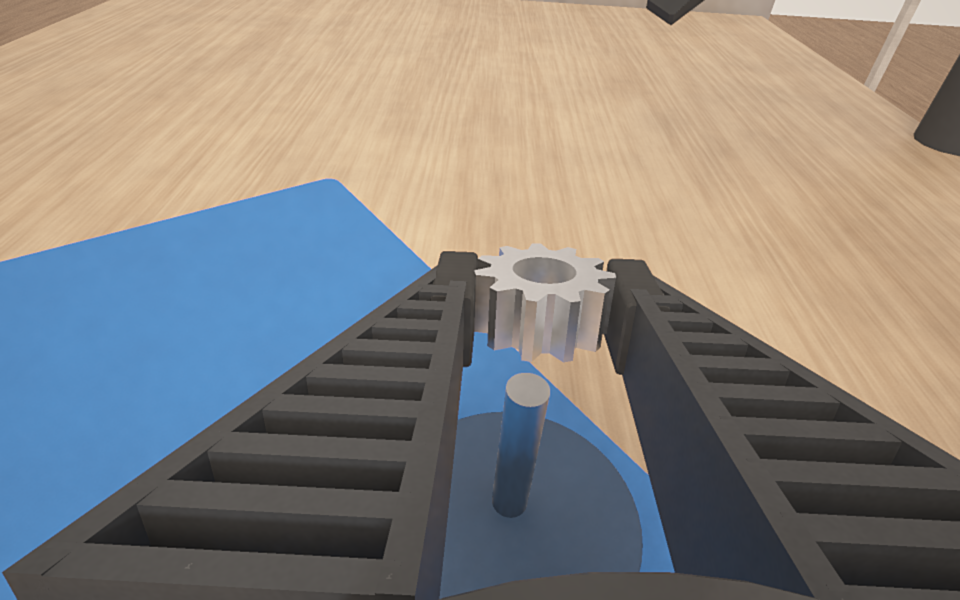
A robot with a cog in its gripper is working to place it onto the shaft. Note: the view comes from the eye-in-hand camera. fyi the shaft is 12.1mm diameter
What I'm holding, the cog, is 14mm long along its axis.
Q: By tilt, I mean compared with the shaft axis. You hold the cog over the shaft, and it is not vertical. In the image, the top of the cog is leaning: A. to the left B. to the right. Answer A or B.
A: A
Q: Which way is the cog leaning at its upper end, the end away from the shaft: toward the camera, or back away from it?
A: Back away from it
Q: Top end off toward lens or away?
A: away
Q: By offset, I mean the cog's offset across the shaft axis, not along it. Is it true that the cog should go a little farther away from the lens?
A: Yes
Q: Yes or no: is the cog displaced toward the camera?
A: Yes
